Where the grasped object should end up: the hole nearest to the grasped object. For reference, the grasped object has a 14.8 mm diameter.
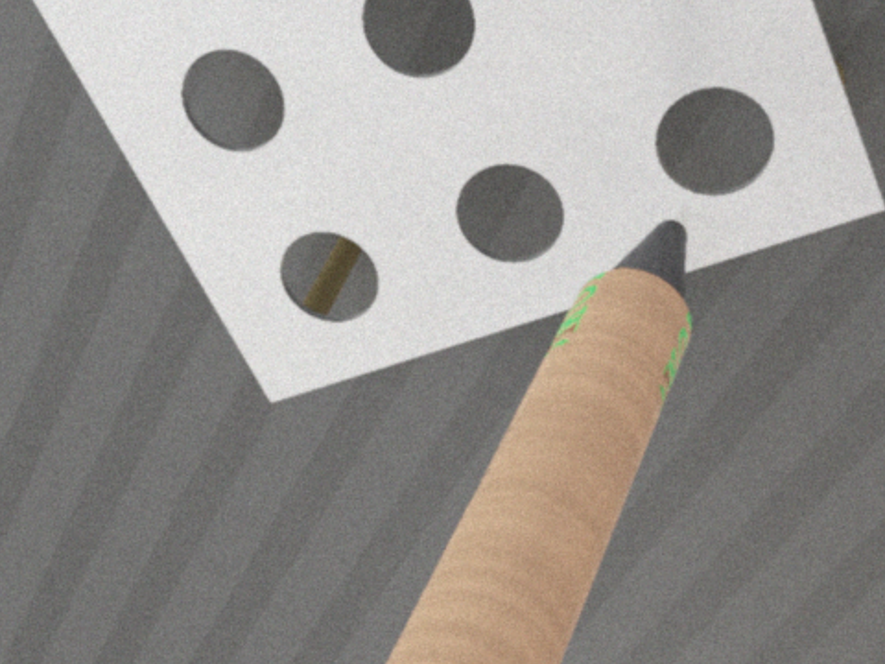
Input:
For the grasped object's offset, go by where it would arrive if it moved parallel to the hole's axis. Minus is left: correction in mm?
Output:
3.1 mm
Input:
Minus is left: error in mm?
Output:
-3.1 mm
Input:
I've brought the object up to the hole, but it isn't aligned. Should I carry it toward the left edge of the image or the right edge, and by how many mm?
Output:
The right edge, 3.1 mm
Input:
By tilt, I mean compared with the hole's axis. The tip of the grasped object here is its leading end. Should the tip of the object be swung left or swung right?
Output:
It should be swung left.
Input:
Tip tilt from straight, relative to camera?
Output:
5.2° toward the camera.
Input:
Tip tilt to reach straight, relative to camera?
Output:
5.2° away from the camera.
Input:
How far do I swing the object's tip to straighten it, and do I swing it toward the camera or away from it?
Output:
5.2°, away from the camera
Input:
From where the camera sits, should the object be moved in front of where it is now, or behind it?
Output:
in front
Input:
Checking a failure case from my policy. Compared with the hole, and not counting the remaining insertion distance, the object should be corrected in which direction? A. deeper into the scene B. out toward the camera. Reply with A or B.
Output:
B
